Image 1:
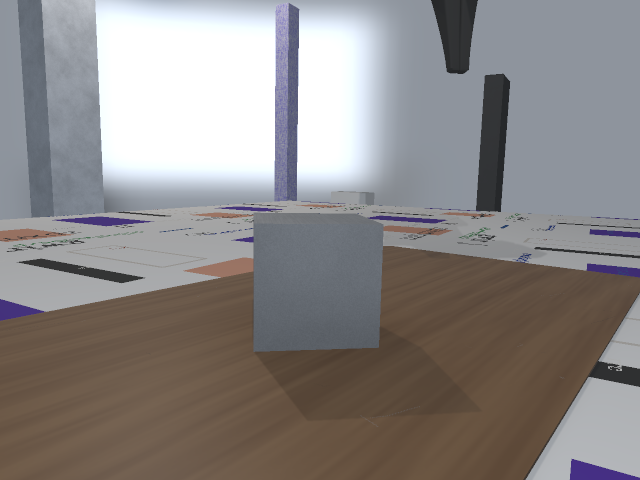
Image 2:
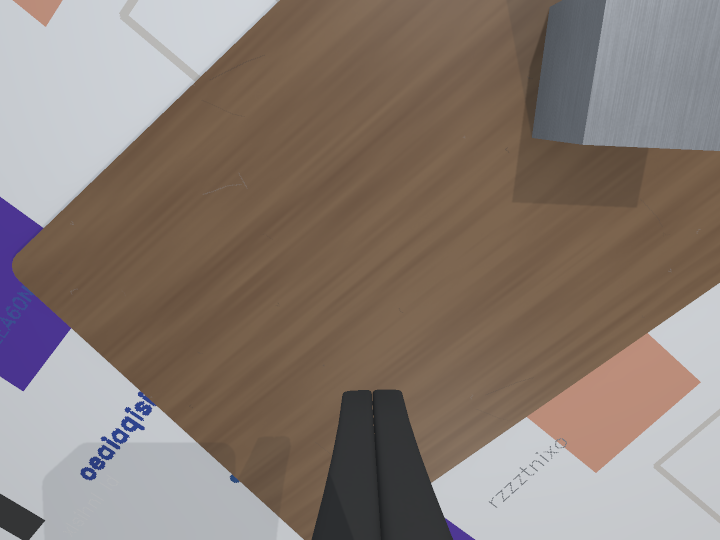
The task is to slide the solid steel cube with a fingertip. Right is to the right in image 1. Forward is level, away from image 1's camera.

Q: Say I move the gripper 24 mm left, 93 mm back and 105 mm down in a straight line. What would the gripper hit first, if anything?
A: Nothing
